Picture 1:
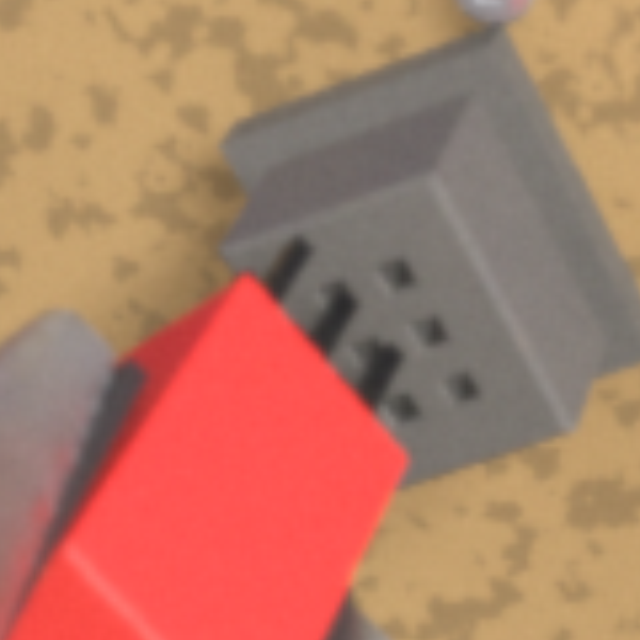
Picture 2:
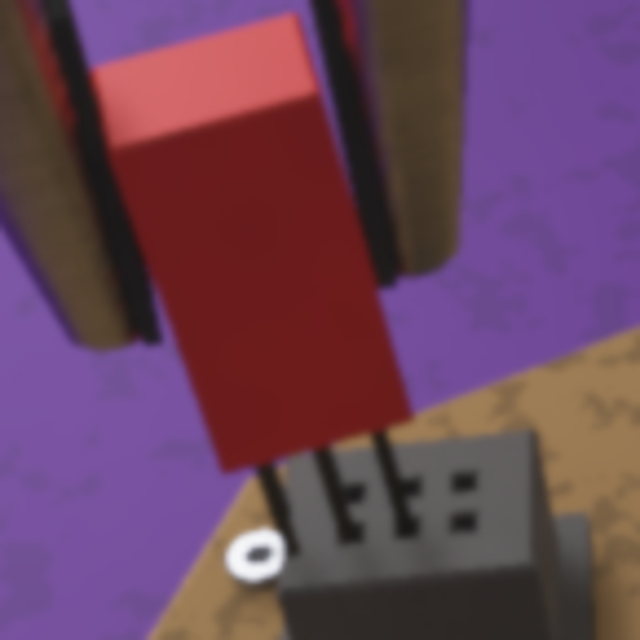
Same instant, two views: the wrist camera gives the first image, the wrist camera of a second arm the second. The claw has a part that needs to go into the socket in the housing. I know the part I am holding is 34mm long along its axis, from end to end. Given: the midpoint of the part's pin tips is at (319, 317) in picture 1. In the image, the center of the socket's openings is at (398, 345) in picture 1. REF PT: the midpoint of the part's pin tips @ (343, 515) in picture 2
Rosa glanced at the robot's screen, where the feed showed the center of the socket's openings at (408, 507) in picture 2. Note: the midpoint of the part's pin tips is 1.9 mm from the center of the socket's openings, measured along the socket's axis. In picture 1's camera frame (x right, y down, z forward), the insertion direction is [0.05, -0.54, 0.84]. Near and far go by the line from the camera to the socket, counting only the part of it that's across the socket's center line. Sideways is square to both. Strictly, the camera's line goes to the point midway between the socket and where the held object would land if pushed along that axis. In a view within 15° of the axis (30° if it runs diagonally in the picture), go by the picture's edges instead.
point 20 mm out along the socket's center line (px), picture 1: (298, 560)
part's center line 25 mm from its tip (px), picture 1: (161, 582)
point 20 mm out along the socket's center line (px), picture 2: (348, 263)
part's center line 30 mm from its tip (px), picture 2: (220, 131)
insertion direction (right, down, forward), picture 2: [0.12, 0.69, 0.72]
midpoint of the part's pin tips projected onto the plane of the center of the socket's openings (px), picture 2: (348, 537)
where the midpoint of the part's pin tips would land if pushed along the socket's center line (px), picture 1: (328, 299)

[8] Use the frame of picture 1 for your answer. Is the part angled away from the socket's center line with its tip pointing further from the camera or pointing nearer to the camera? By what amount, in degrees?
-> further, 1°

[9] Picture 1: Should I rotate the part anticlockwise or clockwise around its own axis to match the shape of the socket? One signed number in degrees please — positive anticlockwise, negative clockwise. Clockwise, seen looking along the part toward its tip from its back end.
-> -12

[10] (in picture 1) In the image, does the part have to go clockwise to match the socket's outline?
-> Yes.

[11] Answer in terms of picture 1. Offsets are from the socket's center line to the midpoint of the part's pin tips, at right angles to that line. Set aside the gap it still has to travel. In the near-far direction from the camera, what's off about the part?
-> It's too near the camera.

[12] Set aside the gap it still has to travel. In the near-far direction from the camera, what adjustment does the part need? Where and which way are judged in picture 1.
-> Move it farther from the camera.

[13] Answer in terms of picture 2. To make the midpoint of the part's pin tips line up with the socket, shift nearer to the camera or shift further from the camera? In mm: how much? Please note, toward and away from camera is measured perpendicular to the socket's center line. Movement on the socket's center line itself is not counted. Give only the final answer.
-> further, 1 mm

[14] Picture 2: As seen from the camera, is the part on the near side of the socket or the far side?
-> near

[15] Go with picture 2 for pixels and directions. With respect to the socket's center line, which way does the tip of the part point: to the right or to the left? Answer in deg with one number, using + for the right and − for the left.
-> +2

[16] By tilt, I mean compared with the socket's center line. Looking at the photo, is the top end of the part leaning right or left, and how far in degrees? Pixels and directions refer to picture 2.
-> Left, 2°
